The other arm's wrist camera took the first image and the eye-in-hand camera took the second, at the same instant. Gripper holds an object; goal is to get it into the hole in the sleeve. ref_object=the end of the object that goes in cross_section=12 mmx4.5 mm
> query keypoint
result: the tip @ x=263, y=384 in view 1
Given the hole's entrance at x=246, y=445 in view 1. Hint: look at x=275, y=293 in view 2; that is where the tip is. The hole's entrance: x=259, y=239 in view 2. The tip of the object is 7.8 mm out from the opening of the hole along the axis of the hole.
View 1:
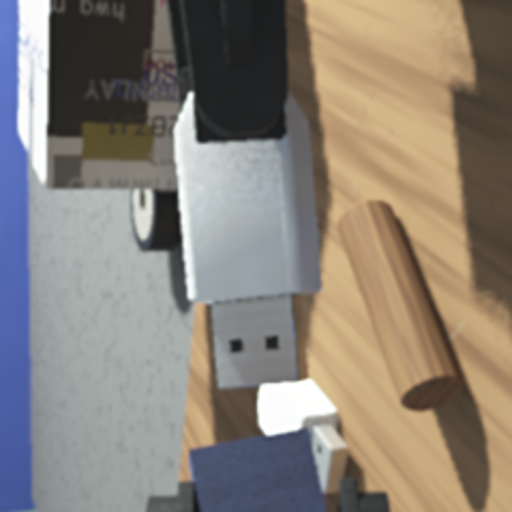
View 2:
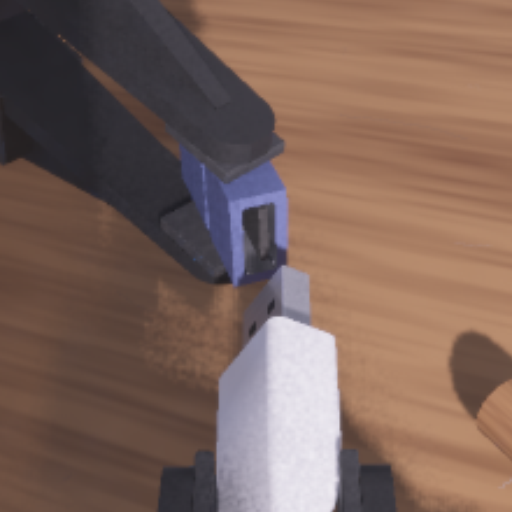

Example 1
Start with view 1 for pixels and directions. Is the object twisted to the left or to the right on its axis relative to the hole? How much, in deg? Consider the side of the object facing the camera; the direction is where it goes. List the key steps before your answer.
Across its tip, its midline runs from x=224, y=387 to x=304, y=382
Matched to the hole, that would run from x=220, y=388 to x=306, y=380
So it's rolled about 29° to the left
Final answer: 29° left
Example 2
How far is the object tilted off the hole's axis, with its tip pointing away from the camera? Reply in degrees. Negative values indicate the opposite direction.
18
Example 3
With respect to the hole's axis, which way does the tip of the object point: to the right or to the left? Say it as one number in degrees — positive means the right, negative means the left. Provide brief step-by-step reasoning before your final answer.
Tip at x=263, y=384
30 mm back along its center line: x=245, y=167
If it were straight, that would be at x=222, y=191
The difference has a component of 25.7 px to the right
At about 7.03 px/mm, that's 25.7 / 7.03 = 3.7 mm
Its rear end leans asin(3.7 / 30) = 7° that way, so its tip points to the left
Final answer: -7
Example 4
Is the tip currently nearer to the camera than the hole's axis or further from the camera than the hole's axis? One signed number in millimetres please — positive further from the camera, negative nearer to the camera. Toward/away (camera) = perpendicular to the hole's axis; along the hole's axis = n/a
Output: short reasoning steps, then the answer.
View 1: tip at x=263, y=384, hole at x=246, y=445
View 2: tip at x=275, y=293, hole at x=259, y=239
Let g be the gap along the axis, d the offset away from view 1's camera, and s the offset to the right in view 1
s ≈ 4.0 mm
In view 1 it looks 7.6 mm out along the axis: 0.98 g - 0.2 d = 7.6
In view 2 it looks -1.6 mm across the axis (right is positive): 0.9 d - 0.44 s = -1.6
Solving: g = 7.8 mm, d = 0.2 mm
Final answer: 0.2
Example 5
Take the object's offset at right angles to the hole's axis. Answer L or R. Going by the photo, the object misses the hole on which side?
R
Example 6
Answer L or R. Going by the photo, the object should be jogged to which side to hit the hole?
L
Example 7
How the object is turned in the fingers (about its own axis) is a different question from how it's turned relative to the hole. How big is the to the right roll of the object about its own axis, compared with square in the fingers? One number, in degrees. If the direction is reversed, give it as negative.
-29
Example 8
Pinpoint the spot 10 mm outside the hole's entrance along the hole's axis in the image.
x=232, y=375
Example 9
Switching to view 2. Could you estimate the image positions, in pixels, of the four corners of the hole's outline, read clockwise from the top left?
x=241, y=209, x=275, y=201, x=276, y=268, x=245, y=275
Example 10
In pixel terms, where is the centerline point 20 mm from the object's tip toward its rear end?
x=276, y=404
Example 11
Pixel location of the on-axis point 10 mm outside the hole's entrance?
x=281, y=282
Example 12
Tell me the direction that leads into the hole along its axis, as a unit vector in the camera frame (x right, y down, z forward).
[-0.34, -0.67, 0.66]
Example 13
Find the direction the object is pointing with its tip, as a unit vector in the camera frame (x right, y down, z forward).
[-0.02, -0.77, 0.64]
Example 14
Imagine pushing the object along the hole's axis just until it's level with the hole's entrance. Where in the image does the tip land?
x=258, y=261
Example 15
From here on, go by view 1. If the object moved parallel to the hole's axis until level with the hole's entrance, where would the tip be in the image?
x=275, y=439
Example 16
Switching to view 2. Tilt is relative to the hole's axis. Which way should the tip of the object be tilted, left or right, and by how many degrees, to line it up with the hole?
Left, 19 degrees
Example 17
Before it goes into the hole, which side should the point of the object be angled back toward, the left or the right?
It should be angled back toward the left.
